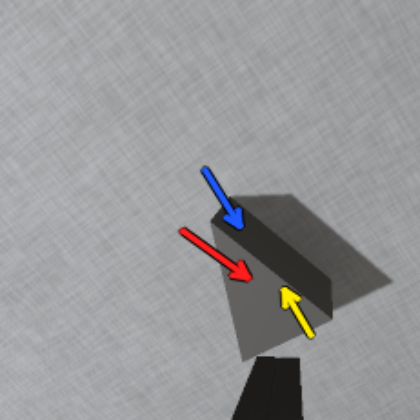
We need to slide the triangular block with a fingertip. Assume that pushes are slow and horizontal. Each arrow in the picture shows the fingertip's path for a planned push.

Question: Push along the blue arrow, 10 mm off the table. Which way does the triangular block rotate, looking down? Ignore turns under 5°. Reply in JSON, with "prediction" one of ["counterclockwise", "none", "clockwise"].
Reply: {"prediction": "none"}
